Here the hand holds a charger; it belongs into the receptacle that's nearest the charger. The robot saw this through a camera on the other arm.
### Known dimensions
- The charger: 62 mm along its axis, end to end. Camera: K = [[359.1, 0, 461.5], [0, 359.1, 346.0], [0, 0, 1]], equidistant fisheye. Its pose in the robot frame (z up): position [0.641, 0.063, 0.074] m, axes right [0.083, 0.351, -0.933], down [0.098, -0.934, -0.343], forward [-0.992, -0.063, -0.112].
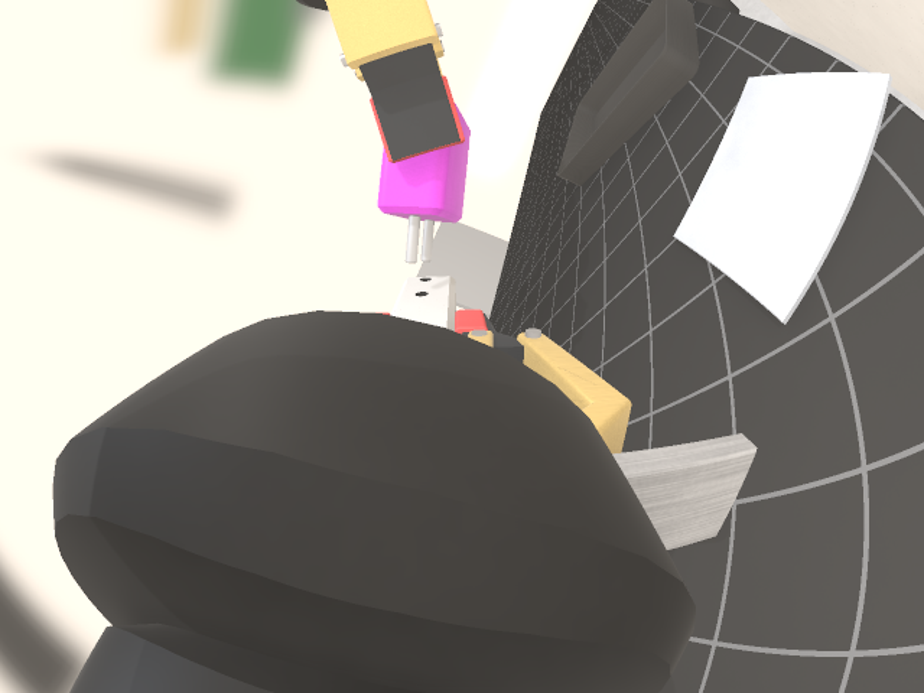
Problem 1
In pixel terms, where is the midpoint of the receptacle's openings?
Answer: (423, 286)

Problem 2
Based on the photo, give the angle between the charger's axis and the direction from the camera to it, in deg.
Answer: 87

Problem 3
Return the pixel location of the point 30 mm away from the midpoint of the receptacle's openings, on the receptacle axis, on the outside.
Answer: (419, 215)

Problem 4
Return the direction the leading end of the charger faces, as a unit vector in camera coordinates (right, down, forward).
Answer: [-0.10, 0.96, 0.27]

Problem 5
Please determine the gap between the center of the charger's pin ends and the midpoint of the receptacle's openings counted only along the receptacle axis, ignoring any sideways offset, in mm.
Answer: 11.9

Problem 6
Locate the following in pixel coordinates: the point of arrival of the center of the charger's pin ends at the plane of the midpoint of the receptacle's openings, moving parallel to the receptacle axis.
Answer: (420, 290)

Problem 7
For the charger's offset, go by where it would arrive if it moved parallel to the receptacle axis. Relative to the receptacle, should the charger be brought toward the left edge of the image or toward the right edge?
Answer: It should be brought toward the right edge.

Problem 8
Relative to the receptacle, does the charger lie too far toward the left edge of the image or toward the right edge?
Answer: It lies too far toward the left edge.

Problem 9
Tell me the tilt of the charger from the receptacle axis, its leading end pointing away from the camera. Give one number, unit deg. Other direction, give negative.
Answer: -12

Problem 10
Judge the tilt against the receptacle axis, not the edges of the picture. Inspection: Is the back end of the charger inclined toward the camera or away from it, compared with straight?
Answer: The back end is inclined 12° away from the camera.

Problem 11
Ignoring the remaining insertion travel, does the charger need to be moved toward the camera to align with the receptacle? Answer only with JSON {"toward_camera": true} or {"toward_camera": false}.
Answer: {"toward_camera": false}

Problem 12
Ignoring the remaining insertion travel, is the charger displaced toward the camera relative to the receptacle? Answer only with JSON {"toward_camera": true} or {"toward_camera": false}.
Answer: {"toward_camera": true}

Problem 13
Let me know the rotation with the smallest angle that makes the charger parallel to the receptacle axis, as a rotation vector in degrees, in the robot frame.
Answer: [7, 2, -12]

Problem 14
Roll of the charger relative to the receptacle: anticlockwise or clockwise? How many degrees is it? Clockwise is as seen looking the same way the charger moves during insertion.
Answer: 12° clockwise

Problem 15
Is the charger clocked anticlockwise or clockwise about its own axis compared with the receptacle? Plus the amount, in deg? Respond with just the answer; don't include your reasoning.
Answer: 12° clockwise

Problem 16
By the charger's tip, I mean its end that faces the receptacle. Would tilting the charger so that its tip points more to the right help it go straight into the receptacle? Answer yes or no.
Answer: yes

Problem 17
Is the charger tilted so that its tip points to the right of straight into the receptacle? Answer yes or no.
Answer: no

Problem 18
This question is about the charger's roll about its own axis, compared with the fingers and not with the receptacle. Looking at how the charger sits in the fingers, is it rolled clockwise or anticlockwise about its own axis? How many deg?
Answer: 13° clockwise

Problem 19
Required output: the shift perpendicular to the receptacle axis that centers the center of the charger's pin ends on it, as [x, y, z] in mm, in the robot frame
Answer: [-4.3, 2.2, -0.5]

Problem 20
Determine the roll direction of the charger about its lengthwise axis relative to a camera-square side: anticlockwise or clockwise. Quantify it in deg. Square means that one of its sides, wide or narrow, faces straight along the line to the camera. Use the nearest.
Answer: 18° clockwise

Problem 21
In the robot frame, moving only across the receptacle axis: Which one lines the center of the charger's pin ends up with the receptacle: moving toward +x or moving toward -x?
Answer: -x

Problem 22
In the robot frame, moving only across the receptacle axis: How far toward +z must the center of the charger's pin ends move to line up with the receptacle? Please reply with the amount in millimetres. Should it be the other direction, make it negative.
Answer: -0.5

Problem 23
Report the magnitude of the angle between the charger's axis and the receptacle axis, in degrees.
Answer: 14
